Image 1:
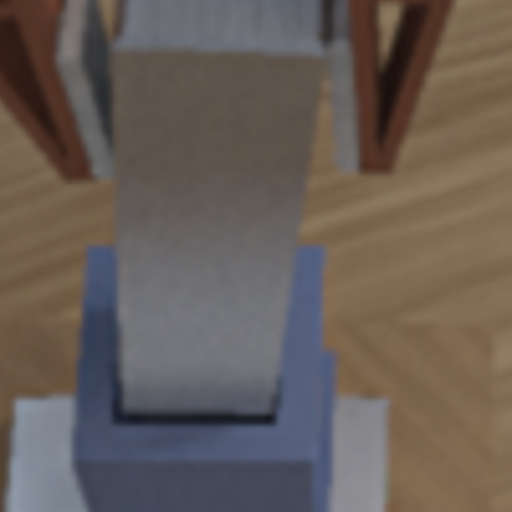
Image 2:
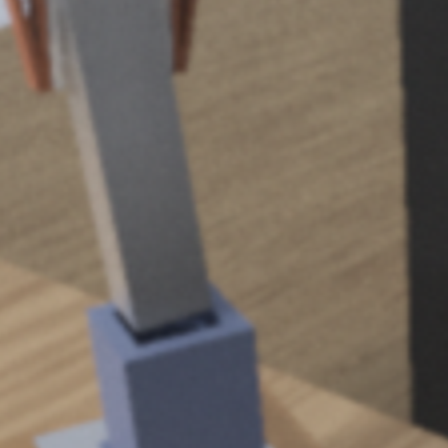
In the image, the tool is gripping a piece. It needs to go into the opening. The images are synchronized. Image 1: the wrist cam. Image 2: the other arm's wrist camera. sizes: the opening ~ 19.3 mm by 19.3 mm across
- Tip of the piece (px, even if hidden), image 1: (201, 349)

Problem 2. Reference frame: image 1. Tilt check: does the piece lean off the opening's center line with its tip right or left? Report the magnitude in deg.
Left, 4.2 degrees

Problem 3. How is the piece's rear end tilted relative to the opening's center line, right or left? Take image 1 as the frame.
Right
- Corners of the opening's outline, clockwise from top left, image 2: (111, 311), (194, 290), (225, 324), (138, 347)
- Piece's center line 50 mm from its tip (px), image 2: (118, 85)
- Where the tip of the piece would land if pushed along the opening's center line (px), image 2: (164, 316)
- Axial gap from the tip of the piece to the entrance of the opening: 2 mm
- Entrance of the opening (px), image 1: (198, 350)
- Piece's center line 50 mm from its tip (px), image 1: (214, 128)
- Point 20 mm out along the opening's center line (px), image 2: (156, 231)
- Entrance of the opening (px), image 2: (167, 317)

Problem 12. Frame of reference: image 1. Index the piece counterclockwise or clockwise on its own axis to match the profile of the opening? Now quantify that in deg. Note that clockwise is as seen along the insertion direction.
Clockwise, 0.2 degrees

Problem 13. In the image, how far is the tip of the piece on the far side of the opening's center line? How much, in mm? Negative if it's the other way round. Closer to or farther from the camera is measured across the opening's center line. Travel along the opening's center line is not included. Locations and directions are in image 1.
-1

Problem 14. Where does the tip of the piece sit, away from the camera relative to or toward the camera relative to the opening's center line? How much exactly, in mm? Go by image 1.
Toward, 1 mm
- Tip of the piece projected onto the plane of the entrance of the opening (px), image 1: (202, 357)
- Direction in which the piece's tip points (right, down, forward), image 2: [0.13, 0.81, 0.57]
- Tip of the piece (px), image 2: (162, 307)
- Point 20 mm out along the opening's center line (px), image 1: (189, 276)
